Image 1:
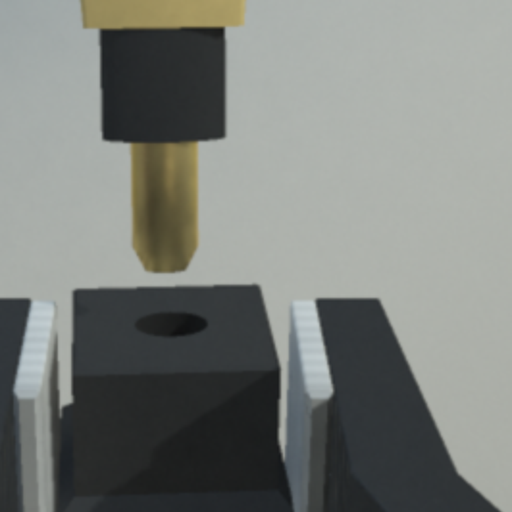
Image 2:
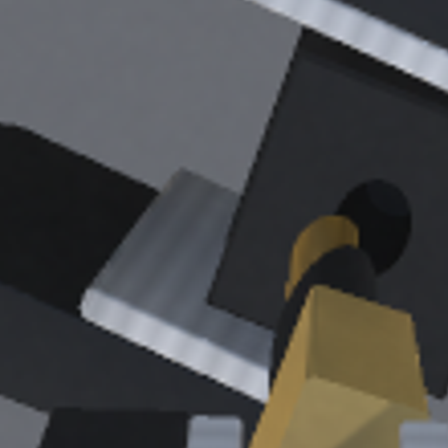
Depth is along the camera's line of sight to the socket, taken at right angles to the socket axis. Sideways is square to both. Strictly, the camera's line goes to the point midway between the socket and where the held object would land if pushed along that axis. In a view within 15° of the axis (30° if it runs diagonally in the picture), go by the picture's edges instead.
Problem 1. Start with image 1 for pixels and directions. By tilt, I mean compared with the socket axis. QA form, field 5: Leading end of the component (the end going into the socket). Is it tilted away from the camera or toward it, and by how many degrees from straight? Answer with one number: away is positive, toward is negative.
-11°
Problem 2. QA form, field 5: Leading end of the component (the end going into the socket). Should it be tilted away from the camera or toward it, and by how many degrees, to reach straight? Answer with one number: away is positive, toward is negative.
11°
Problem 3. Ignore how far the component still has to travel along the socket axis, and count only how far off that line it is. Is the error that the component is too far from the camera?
No
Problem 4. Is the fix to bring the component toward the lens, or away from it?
Away from the lens, 1.9 mm.
